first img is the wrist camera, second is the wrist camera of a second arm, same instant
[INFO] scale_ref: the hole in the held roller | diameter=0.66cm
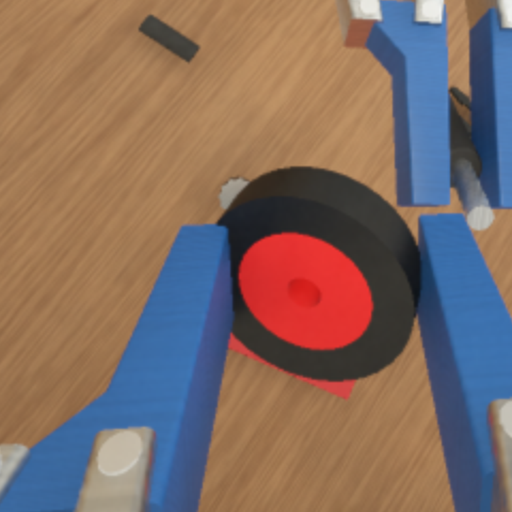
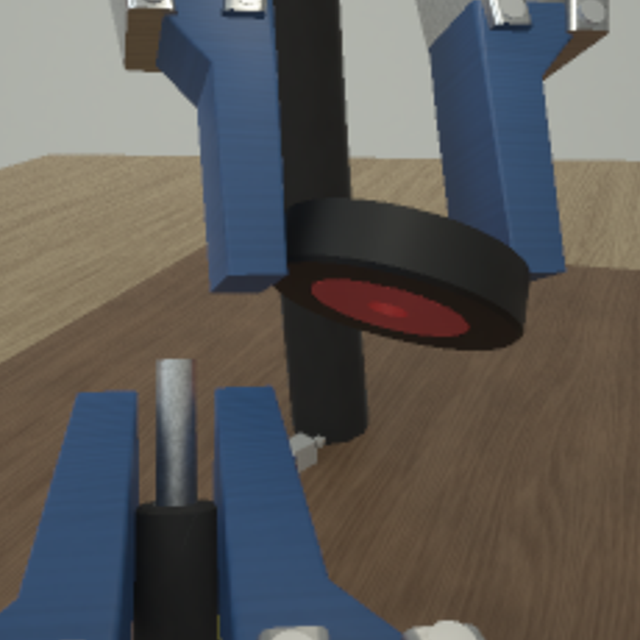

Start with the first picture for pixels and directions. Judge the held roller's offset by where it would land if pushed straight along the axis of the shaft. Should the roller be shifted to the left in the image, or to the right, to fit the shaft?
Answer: It should be shifted to the right.

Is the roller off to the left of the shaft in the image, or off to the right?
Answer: It's off to the left.

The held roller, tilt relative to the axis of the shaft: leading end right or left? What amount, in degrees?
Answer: 19° right

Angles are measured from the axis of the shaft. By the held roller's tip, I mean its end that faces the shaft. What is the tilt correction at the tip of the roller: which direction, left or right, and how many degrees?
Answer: Left, 19°
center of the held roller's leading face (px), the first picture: [321, 254]
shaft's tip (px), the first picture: [480, 218]
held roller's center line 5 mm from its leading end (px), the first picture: [312, 273]
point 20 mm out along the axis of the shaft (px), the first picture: [508, 287]
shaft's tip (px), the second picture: [176, 359]
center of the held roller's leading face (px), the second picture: [387, 309]
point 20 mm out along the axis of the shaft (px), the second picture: [176, 225]
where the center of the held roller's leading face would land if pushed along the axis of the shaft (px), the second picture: [391, 354]
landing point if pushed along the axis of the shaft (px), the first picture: [321, 232]

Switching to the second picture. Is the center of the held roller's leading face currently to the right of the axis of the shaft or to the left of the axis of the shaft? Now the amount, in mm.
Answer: 33 mm right

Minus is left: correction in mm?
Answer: -33 mm
